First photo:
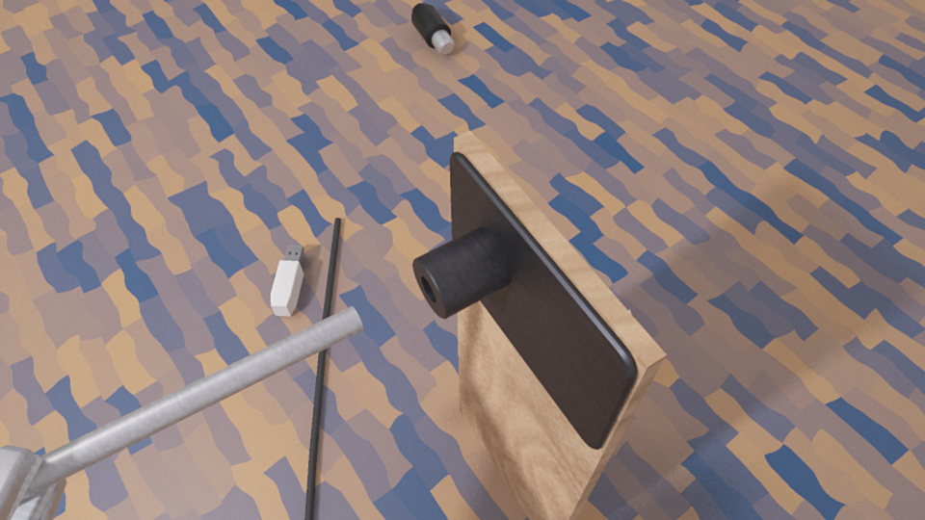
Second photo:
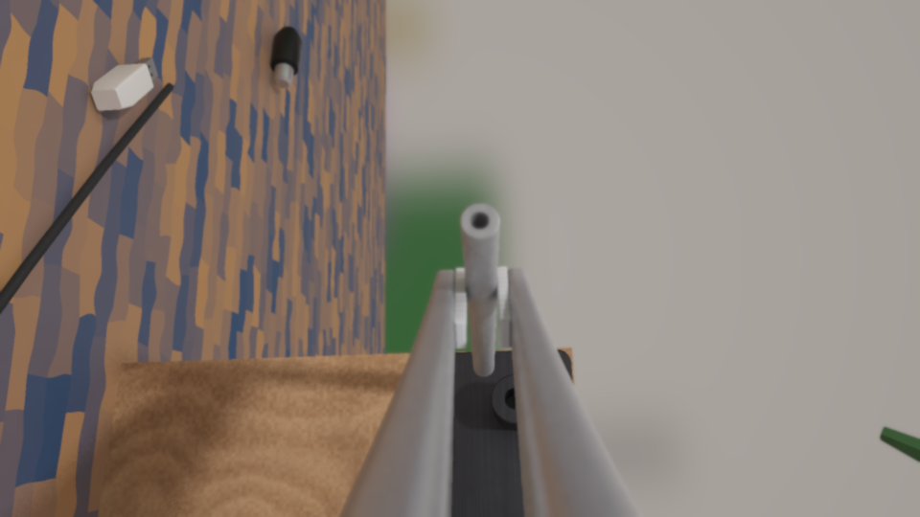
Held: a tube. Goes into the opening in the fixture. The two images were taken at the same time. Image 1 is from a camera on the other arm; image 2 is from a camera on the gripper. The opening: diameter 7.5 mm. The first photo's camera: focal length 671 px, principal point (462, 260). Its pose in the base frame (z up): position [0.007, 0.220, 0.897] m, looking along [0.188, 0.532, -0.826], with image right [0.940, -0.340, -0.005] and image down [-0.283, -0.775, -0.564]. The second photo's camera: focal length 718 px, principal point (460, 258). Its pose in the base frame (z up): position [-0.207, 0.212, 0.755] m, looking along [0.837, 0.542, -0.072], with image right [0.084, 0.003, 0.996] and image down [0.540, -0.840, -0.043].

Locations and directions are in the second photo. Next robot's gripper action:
Tilt the tube's rear end 3 degrees left, pivoting on its tip. Move the tube 10 mm right and 8 mm down in the image. Then guide it straight in.
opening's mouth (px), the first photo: (428, 289)
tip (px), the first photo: (357, 318)
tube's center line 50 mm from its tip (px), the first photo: (165, 412)
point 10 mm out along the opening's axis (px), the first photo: (393, 308)
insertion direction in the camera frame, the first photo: [0.85, -0.44, 0.29]
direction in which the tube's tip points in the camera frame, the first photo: [0.85, -0.41, 0.33]
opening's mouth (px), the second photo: (515, 398)
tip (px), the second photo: (483, 366)
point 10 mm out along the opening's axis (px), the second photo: (514, 393)
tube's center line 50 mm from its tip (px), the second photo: (482, 325)
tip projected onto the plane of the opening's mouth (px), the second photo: (486, 377)
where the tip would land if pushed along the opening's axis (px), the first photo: (415, 288)
